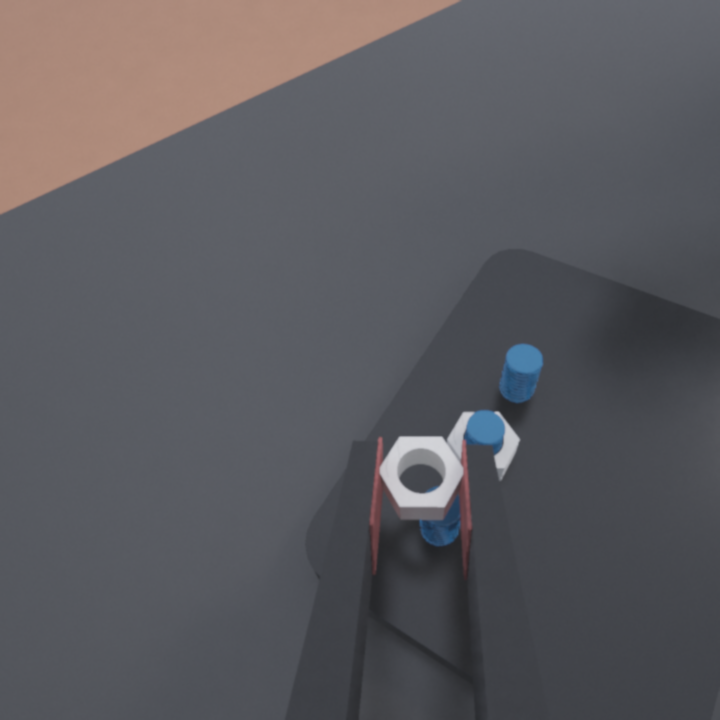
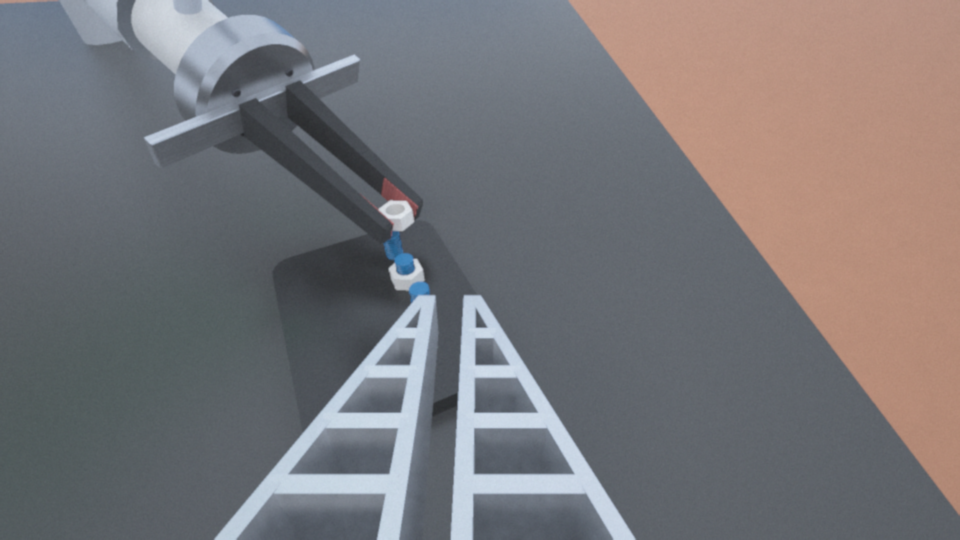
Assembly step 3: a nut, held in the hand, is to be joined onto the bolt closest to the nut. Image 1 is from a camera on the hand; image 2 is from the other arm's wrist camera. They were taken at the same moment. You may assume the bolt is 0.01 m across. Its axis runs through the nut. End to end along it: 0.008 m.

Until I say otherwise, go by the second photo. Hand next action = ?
Shift the nut 5 mm to the left and 1 mm toward the viewer. Then push it straight on.
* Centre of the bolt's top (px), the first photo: [441, 505]
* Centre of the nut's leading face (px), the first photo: [421, 485]
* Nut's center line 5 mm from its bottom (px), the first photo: [421, 476]
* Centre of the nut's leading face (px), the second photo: [397, 221]
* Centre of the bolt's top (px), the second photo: [390, 233]
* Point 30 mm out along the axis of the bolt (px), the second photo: [380, 188]
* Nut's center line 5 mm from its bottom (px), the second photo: [396, 214]
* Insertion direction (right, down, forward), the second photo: [0.03, 0.72, 0.69]
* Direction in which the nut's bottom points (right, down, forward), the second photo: [0.03, 0.72, 0.69]
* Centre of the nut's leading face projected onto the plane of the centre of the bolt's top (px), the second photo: [399, 230]
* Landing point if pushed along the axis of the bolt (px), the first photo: [420, 495]
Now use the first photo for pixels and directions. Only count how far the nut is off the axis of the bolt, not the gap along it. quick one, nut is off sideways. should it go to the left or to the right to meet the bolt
to the right
